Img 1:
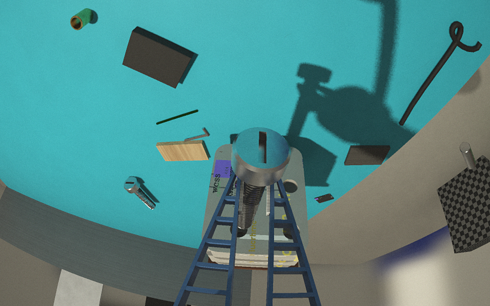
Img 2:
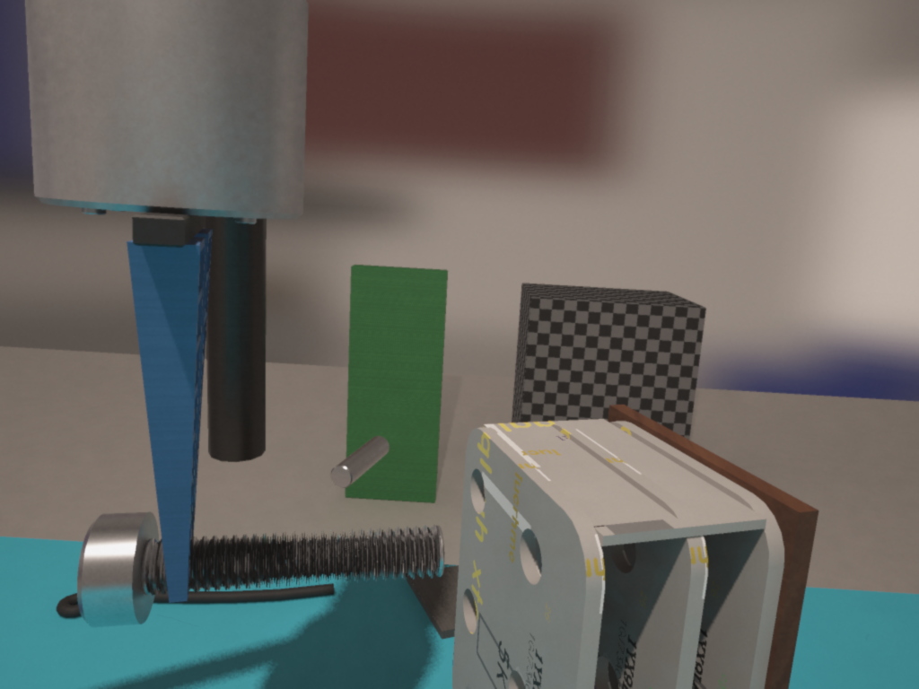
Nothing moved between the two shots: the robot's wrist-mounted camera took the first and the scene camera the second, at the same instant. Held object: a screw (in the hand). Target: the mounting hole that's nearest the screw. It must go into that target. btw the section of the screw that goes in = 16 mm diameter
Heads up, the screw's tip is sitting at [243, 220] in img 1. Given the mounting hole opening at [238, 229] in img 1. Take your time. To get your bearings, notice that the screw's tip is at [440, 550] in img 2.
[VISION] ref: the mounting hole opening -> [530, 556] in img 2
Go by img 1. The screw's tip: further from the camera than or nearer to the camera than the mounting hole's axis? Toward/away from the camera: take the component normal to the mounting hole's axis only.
nearer

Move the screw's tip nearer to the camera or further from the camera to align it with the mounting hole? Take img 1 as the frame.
further

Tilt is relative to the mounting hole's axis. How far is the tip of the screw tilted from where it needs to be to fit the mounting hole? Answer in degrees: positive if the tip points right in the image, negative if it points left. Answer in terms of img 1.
-7°

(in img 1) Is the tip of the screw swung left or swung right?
It's swung left.

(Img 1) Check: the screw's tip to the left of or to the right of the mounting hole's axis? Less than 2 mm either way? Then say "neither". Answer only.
right

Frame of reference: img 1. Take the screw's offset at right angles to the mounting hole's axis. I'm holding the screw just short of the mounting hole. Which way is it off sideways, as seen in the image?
Right.
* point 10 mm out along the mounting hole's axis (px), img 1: [238, 225]
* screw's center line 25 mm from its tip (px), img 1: [246, 208]
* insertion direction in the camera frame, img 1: [0.01, 0.62, 0.79]
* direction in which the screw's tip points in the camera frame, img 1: [-0.10, 0.62, 0.78]
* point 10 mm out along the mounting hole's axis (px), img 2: [500, 559]
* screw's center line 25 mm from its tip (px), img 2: [358, 555]
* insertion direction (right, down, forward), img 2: [0.95, -0.01, 0.31]
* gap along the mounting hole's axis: 28.1 mm
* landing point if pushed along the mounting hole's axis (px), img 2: [524, 542]
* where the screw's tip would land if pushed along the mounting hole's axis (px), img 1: [244, 231]

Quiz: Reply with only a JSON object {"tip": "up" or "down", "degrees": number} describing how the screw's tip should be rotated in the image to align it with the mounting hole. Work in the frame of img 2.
{"tip": "up", "degrees": 3}

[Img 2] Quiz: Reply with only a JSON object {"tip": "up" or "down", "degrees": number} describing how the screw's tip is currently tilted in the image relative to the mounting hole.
{"tip": "down", "degrees": 3}
